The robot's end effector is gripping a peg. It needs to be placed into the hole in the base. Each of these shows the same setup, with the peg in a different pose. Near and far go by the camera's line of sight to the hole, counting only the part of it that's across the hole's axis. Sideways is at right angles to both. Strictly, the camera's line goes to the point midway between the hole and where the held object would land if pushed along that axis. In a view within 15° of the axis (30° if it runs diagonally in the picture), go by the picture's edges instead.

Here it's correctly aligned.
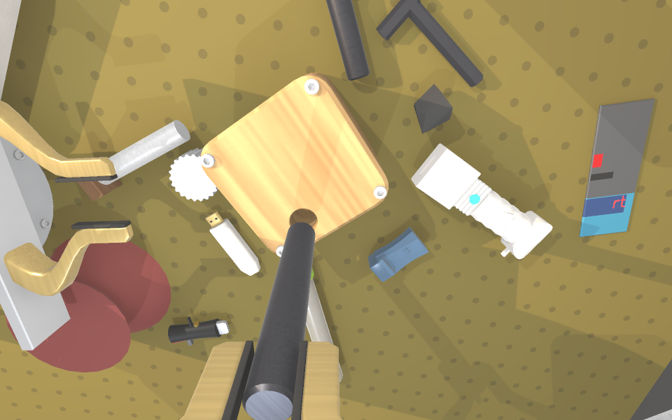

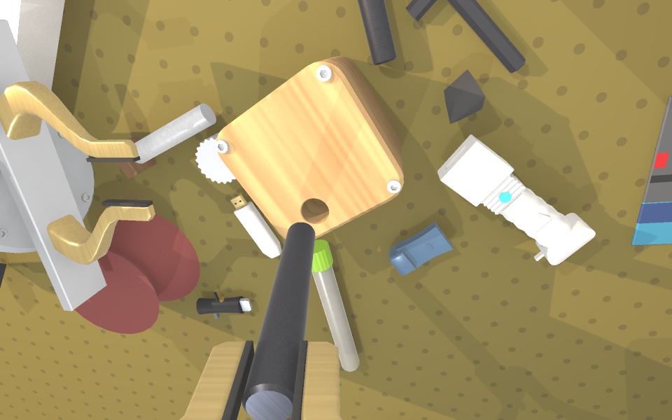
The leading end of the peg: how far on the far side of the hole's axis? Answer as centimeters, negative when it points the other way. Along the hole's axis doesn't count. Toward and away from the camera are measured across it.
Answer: 0.51
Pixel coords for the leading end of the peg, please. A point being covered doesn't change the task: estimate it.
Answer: x=301, y=233
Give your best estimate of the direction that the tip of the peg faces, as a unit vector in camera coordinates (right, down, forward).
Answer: [-0.01, -0.39, 0.92]

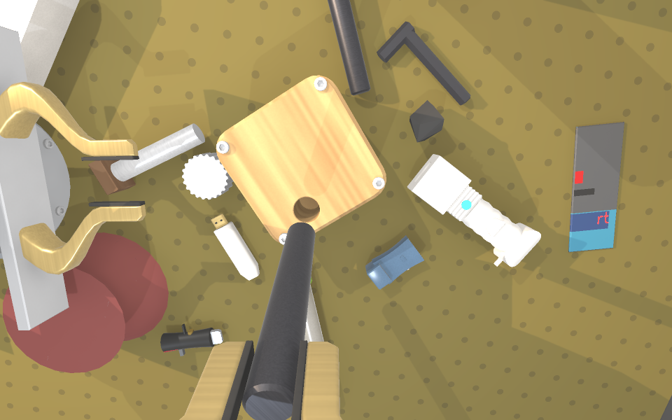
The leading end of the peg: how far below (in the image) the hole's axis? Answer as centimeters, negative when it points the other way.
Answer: 0.45
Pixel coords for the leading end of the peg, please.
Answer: x=301, y=233
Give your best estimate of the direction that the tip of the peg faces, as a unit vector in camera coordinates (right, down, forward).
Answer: [-0.01, -0.39, 0.92]

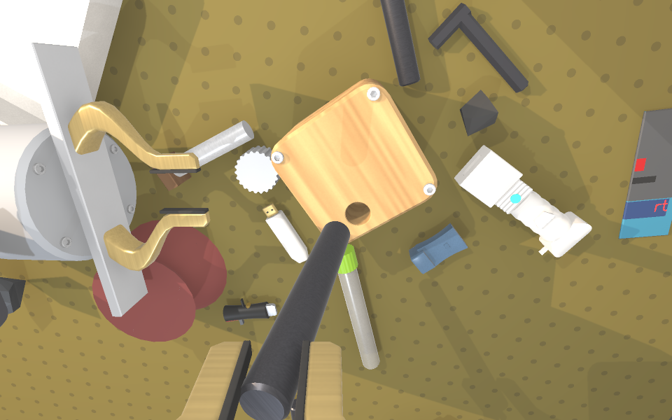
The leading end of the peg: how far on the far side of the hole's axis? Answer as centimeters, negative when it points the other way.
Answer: -0.43
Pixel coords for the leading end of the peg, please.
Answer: x=336, y=232
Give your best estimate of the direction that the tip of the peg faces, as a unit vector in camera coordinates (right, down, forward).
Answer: [0.20, -0.40, 0.90]
